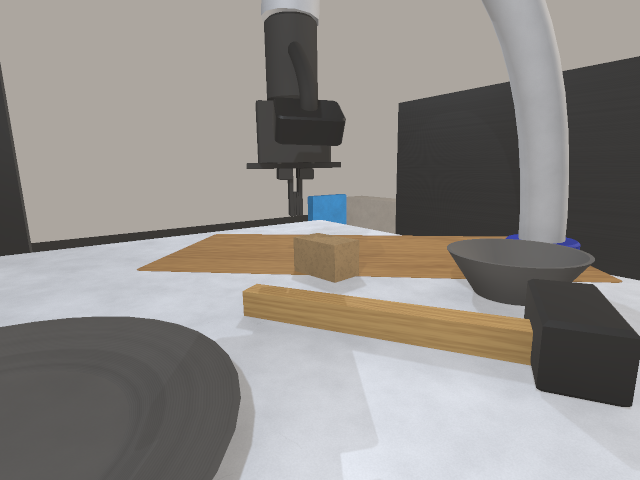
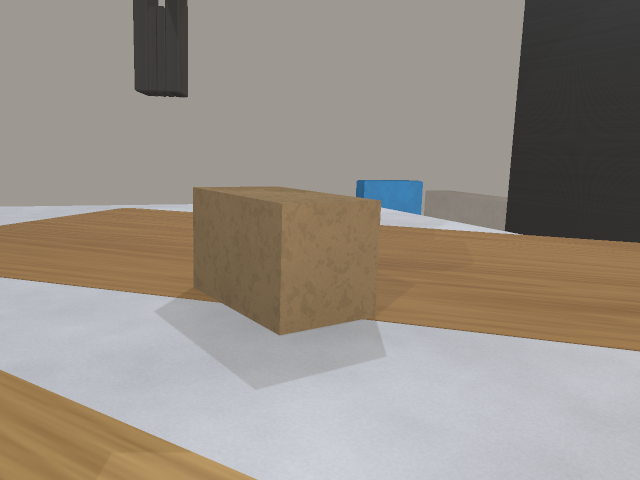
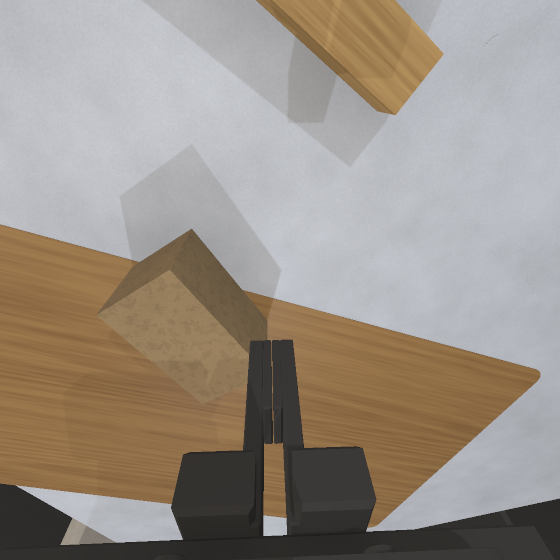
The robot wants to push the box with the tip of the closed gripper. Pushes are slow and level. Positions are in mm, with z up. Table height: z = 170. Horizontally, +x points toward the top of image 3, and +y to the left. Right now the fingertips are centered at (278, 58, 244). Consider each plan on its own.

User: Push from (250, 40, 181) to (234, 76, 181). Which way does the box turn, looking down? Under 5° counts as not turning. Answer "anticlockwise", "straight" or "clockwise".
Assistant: clockwise

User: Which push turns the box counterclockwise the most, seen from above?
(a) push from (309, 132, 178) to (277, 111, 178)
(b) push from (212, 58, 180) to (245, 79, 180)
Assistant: (b)

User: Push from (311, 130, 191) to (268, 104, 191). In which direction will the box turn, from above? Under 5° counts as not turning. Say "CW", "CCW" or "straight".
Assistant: straight
